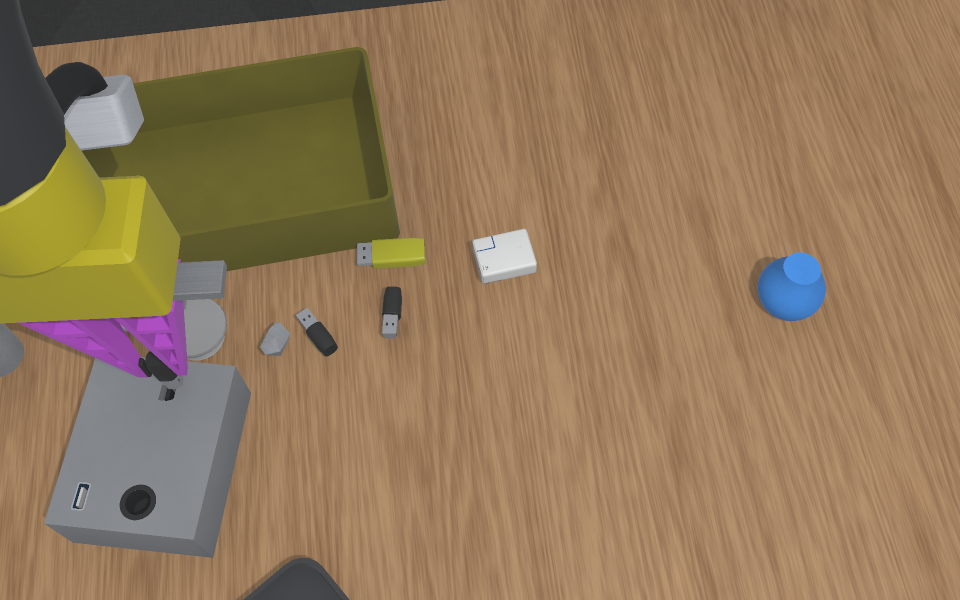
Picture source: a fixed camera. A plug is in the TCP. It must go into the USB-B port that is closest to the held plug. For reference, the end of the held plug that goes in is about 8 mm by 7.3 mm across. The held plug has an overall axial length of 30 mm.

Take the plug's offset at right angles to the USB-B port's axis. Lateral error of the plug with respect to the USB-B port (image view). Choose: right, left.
Right

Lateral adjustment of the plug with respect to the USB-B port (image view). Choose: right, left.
Left

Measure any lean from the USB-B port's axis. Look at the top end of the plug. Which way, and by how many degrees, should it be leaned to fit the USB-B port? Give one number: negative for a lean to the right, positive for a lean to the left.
-5°

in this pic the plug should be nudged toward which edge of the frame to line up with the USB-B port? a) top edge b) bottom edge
b

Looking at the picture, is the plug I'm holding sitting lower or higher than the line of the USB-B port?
higher

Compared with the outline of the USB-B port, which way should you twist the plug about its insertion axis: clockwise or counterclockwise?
Twist it clockwise.
